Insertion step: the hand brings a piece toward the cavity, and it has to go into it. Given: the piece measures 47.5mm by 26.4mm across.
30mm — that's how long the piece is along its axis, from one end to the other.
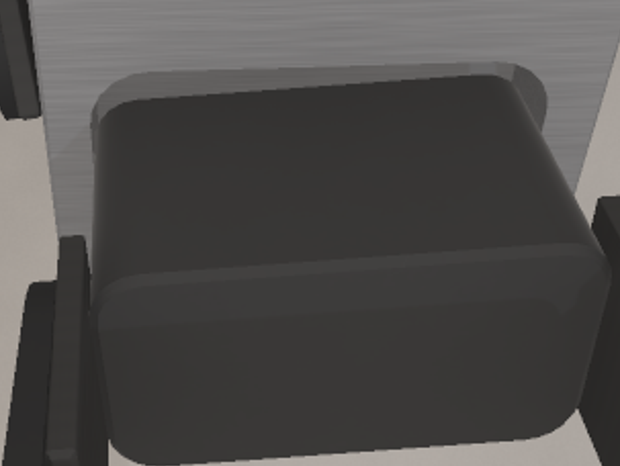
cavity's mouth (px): (314, 176)
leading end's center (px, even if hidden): (307, 181)
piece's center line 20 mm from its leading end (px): (332, 297)
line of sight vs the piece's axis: 37 degrees
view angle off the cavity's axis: 39 degrees
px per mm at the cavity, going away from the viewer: 6.6
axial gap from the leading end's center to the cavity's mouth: 0.09 cm
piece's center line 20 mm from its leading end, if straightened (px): (329, 303)
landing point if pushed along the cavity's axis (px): (306, 176)

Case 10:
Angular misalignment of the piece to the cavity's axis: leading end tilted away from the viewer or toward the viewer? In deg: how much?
2 degrees away

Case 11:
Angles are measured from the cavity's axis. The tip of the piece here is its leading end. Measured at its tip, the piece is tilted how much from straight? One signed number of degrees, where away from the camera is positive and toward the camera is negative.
+2°

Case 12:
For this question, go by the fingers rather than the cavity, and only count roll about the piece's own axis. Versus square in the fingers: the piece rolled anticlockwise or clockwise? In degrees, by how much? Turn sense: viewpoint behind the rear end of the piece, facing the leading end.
0 degrees

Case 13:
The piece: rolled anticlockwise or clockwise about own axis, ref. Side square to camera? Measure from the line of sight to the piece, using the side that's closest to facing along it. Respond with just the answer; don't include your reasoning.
clockwise

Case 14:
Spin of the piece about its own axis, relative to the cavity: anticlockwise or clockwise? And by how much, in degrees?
2 degrees anticlockwise
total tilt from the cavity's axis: 3 degrees
